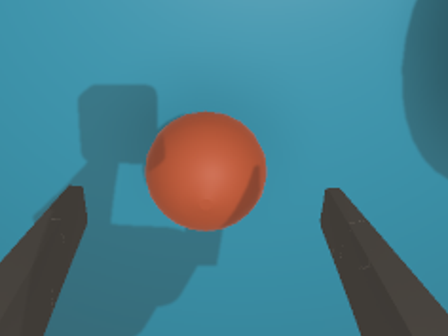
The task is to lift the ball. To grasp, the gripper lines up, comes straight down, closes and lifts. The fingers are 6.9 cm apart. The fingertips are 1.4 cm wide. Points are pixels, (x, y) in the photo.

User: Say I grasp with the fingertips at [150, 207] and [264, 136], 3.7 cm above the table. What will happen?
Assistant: It's held firmly, and lifts cleanly.
